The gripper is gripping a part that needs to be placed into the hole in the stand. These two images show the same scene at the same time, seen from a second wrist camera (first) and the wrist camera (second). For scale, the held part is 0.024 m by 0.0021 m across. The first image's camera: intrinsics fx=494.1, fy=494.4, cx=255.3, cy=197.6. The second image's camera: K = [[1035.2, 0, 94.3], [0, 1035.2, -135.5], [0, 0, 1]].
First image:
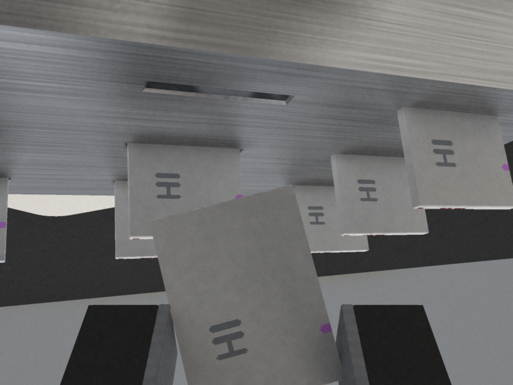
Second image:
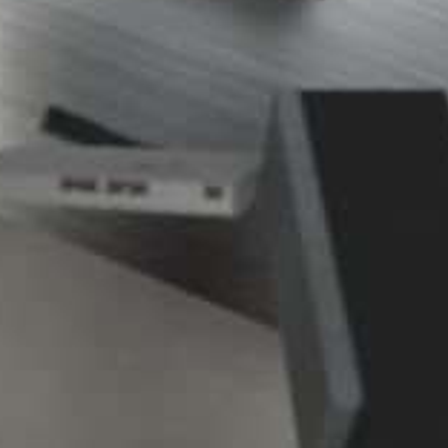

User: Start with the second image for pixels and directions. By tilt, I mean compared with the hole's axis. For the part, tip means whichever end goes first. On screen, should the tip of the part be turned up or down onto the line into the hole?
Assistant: up
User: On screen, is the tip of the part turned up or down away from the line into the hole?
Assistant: down
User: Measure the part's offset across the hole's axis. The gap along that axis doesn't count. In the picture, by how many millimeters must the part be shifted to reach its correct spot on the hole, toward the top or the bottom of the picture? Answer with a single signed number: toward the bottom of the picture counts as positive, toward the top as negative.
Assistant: +3.6 mm
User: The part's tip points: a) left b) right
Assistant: b
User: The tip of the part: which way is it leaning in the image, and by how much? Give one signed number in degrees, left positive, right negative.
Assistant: -10°
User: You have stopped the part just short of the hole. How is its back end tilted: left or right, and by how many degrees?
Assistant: Left, 10°
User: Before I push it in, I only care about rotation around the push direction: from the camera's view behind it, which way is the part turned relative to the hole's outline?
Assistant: Counterclockwise
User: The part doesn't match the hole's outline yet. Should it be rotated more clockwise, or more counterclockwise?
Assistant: It should be rotated more clockwise.
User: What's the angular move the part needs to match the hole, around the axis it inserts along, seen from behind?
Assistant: 21 degrees clockwise
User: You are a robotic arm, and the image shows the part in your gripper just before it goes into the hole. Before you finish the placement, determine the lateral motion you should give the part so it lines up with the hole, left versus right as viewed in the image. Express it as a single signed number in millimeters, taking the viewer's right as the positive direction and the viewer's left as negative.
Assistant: -1.4 mm
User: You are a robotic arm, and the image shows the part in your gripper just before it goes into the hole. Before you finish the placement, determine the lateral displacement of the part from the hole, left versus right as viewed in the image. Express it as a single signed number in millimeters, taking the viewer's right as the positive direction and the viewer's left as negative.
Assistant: +1.4 mm
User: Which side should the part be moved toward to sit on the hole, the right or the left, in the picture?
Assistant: left
